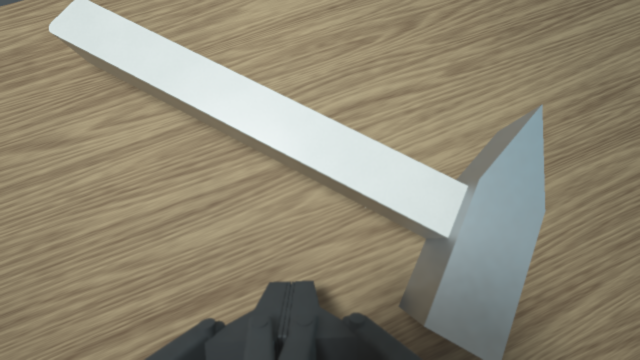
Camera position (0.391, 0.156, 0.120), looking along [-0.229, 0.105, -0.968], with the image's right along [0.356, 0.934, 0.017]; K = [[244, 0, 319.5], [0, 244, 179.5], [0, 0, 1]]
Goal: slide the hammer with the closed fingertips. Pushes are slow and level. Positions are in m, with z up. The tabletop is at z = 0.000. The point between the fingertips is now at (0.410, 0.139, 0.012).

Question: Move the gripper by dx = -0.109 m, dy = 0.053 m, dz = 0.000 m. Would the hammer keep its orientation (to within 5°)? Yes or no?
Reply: No
